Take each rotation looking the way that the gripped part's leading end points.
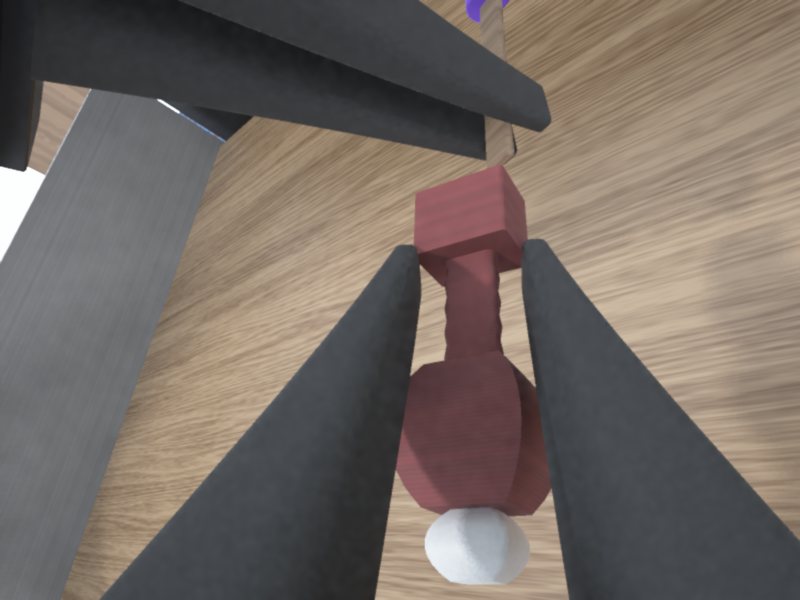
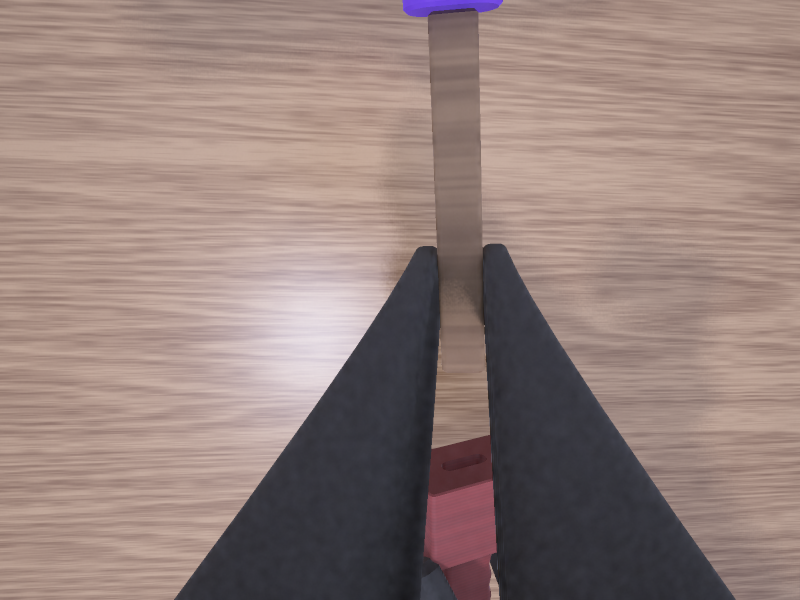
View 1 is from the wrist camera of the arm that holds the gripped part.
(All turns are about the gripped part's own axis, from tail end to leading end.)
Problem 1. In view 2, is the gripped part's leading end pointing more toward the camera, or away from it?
Toward

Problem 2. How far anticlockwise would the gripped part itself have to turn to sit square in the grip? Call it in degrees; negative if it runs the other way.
-23

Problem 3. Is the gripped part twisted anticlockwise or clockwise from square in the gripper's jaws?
Anticlockwise

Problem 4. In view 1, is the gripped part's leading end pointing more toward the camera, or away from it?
Away
